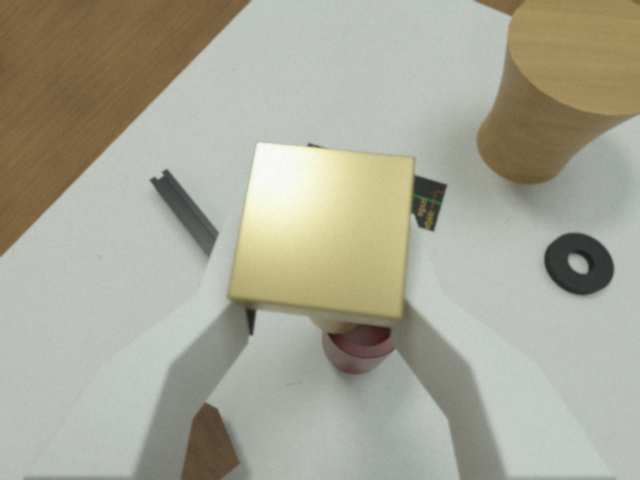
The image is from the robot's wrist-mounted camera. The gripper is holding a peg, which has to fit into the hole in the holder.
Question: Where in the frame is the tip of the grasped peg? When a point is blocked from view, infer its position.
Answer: [335, 303]

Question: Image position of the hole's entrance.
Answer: [365, 314]

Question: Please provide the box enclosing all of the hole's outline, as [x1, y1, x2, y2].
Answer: [333, 283, 397, 346]

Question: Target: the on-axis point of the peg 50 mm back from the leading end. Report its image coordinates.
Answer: [332, 279]

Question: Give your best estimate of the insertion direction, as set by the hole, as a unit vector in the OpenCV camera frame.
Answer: [0.00, 0.39, 0.92]

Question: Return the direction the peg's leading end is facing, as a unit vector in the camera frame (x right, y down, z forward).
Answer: [0.06, 0.28, 0.96]

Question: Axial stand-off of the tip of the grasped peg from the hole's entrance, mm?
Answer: Unclear from nearly end-on: probably 12 to 32 mm. A look from the side would help.

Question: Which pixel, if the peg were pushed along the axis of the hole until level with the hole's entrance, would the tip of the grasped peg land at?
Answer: [334, 311]

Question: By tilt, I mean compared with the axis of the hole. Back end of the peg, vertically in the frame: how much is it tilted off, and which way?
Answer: 7°, down

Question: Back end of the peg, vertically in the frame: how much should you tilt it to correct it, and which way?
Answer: 7°, up

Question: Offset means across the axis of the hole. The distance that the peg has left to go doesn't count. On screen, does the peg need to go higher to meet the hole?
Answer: No

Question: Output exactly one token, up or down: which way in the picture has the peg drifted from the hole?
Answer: up

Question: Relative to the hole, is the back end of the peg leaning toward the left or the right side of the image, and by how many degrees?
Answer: Toward the left side, 3 degrees

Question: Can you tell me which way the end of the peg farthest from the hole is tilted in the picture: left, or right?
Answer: Left

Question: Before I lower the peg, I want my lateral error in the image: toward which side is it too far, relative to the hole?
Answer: The left.

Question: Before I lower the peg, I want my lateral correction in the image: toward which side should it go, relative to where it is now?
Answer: The right.
